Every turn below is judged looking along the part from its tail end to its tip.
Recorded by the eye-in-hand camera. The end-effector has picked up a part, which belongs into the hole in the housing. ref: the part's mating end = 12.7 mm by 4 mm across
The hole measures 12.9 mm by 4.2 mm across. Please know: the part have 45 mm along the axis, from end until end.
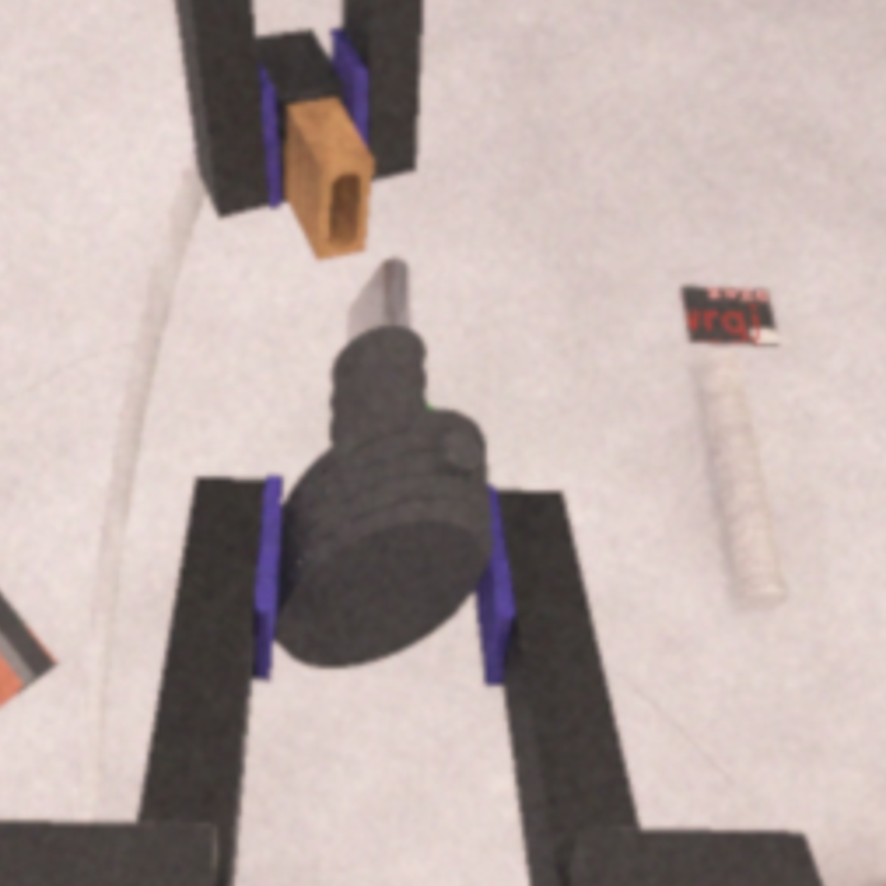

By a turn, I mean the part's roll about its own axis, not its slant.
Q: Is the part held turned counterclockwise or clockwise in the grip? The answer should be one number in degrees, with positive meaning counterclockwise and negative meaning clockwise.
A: -23
